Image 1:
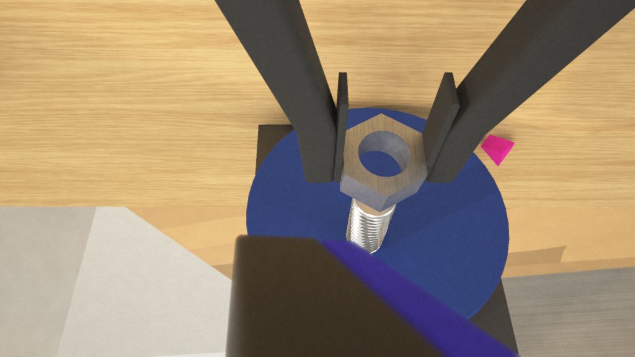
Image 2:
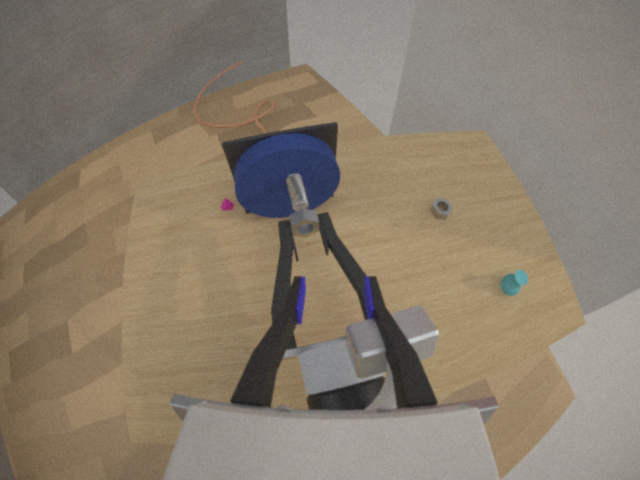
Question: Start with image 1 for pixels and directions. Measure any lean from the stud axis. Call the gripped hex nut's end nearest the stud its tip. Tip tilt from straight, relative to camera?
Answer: 5° away from the camera.

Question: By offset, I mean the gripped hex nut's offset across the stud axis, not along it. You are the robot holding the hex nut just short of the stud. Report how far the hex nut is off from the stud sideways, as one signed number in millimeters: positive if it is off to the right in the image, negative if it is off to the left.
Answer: -1 mm

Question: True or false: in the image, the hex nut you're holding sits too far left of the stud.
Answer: True

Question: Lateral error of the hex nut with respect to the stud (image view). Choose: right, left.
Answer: Left

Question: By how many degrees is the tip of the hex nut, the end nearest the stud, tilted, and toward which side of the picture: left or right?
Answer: 3° to the left

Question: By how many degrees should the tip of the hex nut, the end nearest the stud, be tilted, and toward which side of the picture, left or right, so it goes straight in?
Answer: 3° to the right

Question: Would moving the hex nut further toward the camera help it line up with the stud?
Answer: Yes

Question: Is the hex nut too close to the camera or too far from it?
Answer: Too far
